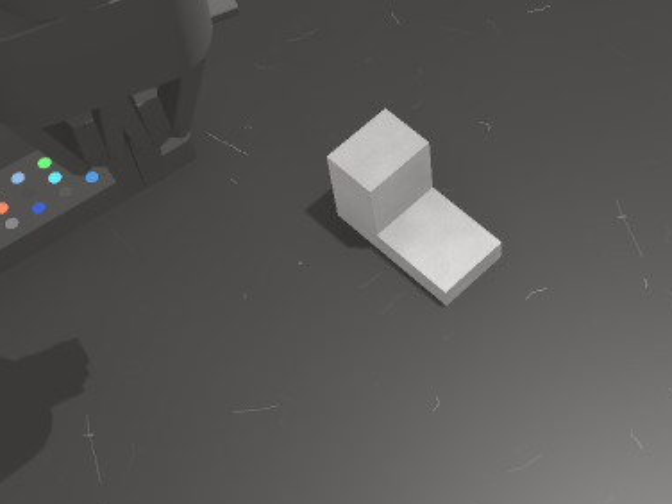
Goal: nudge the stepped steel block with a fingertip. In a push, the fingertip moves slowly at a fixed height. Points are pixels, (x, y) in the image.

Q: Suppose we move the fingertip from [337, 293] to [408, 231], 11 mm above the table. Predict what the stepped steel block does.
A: It slides, and turns counterclockwise by about 25° (seen from above).
